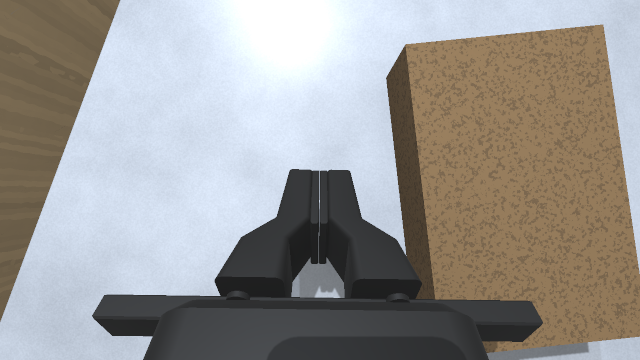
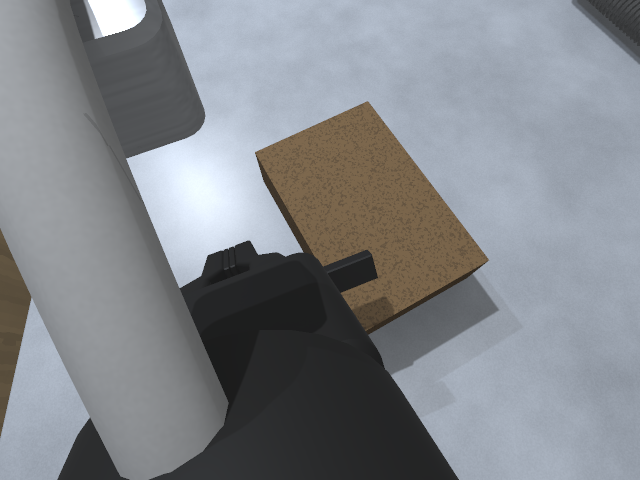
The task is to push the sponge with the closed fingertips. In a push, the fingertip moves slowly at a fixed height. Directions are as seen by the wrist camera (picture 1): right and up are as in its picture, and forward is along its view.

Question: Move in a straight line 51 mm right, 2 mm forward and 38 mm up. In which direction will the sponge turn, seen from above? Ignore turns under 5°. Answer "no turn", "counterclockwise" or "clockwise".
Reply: clockwise

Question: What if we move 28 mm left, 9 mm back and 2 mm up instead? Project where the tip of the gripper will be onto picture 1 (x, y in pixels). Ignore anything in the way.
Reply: [234, 187]
